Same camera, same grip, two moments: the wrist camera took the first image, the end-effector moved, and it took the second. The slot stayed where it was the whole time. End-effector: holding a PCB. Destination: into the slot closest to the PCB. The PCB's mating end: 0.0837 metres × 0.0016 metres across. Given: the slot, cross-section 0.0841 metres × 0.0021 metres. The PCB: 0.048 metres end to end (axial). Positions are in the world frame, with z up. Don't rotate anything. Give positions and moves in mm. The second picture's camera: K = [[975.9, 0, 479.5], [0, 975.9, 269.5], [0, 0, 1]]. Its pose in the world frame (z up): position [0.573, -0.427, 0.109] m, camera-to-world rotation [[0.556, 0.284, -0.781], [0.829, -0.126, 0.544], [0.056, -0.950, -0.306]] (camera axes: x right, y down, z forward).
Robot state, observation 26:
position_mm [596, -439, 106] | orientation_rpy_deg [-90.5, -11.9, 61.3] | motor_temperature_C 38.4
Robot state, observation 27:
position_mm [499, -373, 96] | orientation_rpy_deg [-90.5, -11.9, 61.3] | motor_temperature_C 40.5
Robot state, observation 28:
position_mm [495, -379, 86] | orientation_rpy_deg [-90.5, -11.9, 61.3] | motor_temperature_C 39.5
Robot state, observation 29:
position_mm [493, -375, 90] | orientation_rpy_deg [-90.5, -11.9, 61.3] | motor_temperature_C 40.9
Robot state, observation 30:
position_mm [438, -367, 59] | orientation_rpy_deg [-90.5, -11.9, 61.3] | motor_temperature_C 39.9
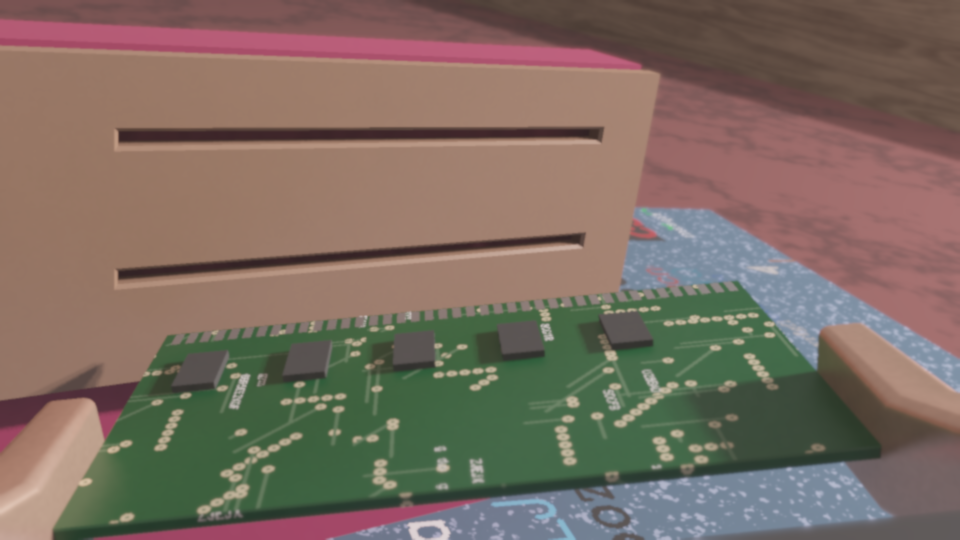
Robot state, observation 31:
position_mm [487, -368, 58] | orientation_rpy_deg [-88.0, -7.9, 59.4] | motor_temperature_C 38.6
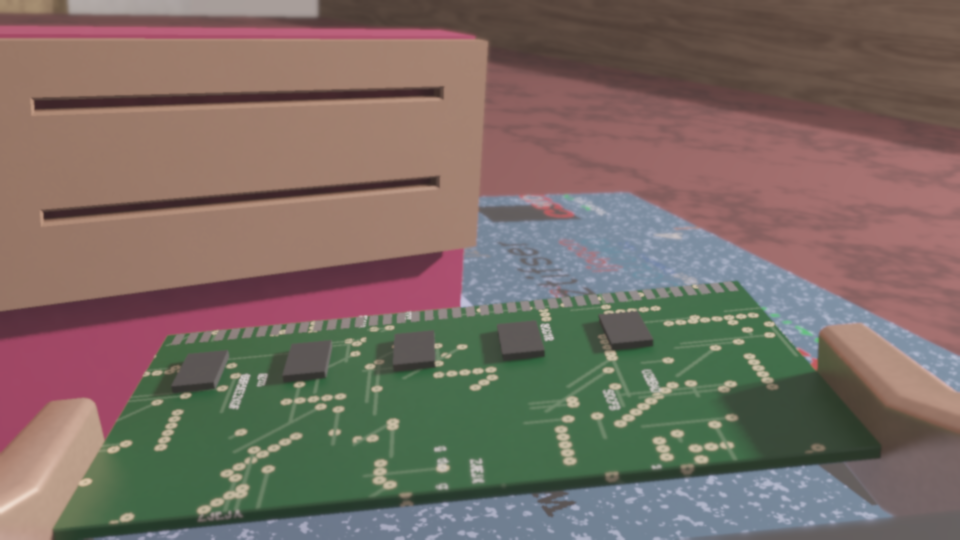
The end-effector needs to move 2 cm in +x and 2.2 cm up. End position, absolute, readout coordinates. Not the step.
[507, -368, 80]
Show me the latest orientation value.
[-88.0, -7.9, 59.4]
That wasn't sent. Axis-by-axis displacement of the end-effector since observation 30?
[49, -1, -1]
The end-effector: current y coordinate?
-368
